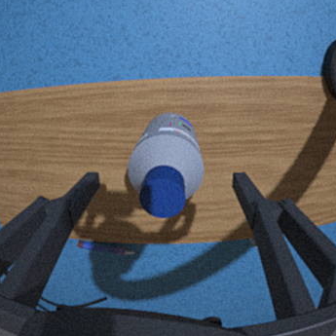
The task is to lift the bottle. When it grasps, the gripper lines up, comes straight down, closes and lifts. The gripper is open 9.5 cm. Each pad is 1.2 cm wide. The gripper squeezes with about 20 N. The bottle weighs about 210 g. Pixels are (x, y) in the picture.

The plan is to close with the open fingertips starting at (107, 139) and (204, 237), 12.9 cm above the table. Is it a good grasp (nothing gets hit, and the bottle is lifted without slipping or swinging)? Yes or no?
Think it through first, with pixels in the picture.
Way in: clear.
The fingers overlap it by 1.0 cm from their tips.
Width at the pads: 2.7 cm
Once gripped, the pads press on it head-on.
Weight: about 210 g
Center of mass: (167, 154), 0.3 cm horizontally from the middle of where it's gripped
The pads can hold that.
Answer: Yes
